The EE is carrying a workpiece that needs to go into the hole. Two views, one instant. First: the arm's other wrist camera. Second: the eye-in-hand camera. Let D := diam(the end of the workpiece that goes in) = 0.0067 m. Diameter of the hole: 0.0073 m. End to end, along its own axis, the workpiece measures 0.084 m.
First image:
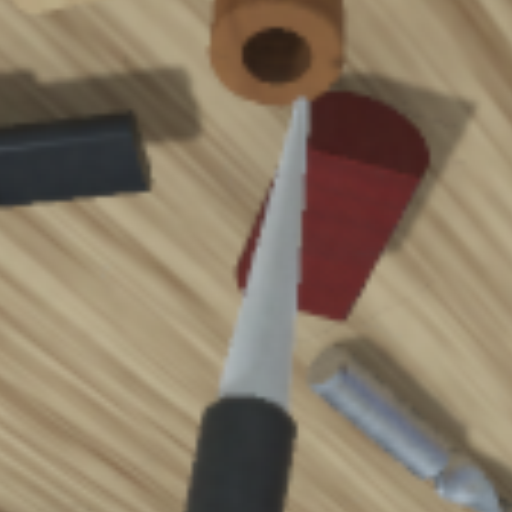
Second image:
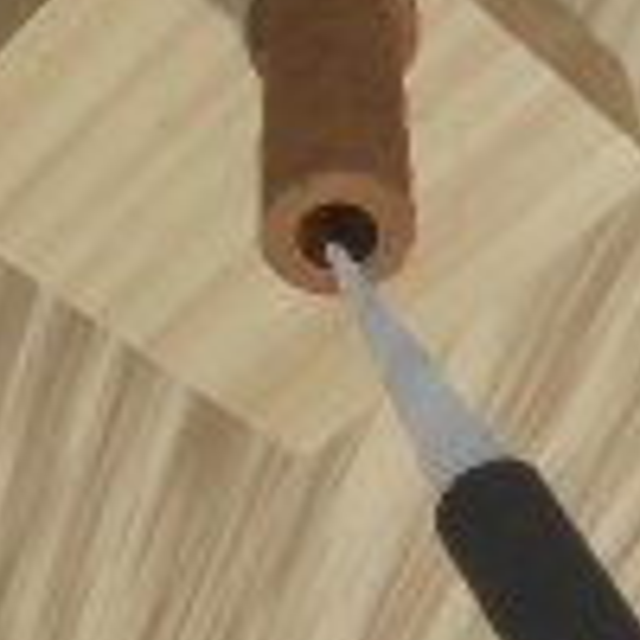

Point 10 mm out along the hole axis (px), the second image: (339, 308)
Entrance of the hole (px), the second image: (337, 236)
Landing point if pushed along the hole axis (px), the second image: (332, 208)
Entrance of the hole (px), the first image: (276, 56)
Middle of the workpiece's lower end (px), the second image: (334, 250)
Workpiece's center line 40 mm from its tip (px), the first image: (239, 481)
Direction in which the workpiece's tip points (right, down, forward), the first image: [0.18, -0.93, 0.31]
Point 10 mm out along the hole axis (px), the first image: (274, 118)
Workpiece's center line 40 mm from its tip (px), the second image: (522, 558)

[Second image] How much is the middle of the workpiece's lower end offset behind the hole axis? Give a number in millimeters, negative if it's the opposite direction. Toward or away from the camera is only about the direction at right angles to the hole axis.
-2.9

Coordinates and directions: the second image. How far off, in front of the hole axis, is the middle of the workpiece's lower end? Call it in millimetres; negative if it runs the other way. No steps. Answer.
2.9
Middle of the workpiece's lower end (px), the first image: (302, 102)

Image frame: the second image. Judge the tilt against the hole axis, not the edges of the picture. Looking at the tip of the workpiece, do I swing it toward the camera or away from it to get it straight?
Toward
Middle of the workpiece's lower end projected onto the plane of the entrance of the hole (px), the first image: (303, 66)
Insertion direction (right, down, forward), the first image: [0.08, -0.81, 0.57]

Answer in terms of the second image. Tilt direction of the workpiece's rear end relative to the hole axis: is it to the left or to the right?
Right

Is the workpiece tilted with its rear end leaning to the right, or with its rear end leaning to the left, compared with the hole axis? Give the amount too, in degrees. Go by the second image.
Right, 17°

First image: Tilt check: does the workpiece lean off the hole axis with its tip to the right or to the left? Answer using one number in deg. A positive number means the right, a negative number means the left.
7
